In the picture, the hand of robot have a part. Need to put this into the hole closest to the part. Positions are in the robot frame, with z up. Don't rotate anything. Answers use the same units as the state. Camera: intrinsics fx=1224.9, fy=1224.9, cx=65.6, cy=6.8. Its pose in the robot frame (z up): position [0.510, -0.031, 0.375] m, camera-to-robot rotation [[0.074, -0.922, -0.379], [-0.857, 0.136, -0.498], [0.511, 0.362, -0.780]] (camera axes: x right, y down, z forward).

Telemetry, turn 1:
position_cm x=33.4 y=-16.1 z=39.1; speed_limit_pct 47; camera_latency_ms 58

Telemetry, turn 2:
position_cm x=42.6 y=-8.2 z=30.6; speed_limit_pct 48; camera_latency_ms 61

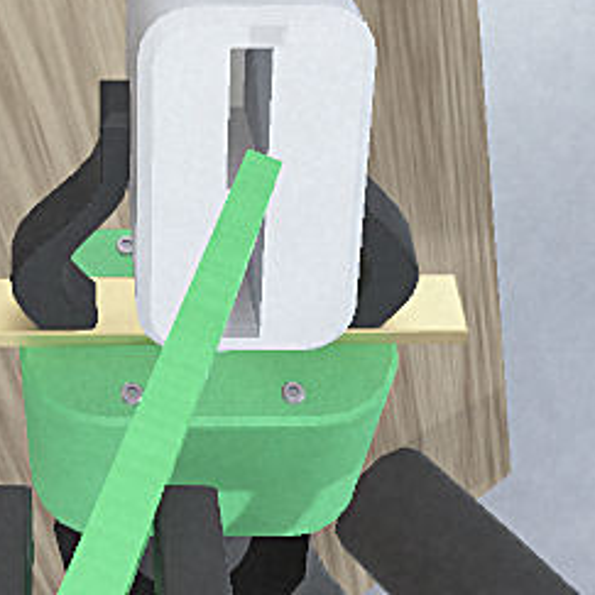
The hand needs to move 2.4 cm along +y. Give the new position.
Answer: x=42.6 y=-5.8 z=30.6
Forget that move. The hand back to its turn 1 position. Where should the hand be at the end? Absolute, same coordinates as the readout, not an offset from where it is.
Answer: x=33.4 y=-16.1 z=39.1
